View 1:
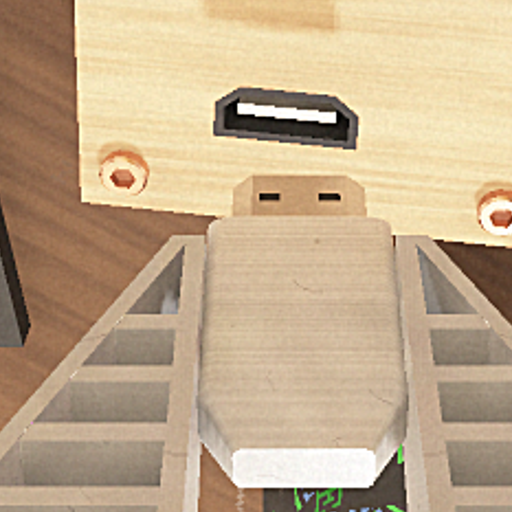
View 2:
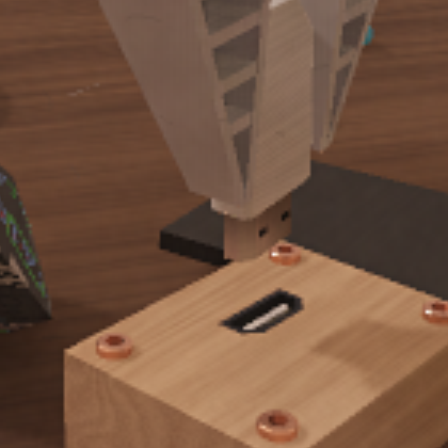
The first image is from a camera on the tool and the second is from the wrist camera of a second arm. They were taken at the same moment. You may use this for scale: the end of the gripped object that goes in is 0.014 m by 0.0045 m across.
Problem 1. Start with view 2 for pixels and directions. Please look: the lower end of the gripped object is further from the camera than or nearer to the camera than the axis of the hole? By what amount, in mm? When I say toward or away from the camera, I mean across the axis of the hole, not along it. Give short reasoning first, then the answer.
View 2: leading end at x=262, y=243, hole at x=266, y=313
View 1: leading end at x=298, y=190, hole at x=286, y=117
Let g be the gap along the axis, d the offset away from view 2's camera, and s the offset to the right in view 2
s ≈ -1.4 mm
In view 2 it looks 10.9 mm out along the axis: 0.88 g + 0.48 d = 10.9
In view 1 it looks 2.8 mm across the axis (right is positive): -0.75 d - 0.66 s = 2.8
Solving: g = 13.8 mm, d = -2.5 mm
Answer: nearer, 2.5 mm
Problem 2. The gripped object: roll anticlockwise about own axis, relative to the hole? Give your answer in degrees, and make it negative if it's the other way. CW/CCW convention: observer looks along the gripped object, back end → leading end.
3
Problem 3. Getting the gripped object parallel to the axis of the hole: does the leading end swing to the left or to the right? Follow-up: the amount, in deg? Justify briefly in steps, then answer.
Leading end at x=262, y=243
20 mm back along its center line: x=262, y=128
If it were straight, that would be at x=269, y=123
The difference has a component of 7.1 px to the left
At about 6.69 px/mm, that's 7.1 / 6.69 = 1.1 mm
Its back end leans asin(1.1 / 20) = 3° that way, so its leading end points to the right
Answer: left, 3 degrees
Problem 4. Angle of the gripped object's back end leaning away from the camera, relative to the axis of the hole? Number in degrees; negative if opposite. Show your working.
If it were straight, the gripped object would be seen about 65° from end-on
It's seen about 59° from end-on
Its back end leans 65 - 59 = 6° nearer to the camera, so its leading end points further from the camera
Answer: -6
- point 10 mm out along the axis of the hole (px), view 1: x=276, y=168
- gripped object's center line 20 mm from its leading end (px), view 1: x=300, y=314
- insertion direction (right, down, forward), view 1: [0.11, -0.56, 0.82]
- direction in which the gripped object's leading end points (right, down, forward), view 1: [0.00, -0.56, 0.83]
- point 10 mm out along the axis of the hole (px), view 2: x=270, y=258
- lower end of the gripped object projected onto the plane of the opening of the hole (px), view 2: x=257, y=319
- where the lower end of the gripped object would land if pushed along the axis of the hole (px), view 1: x=310, y=117
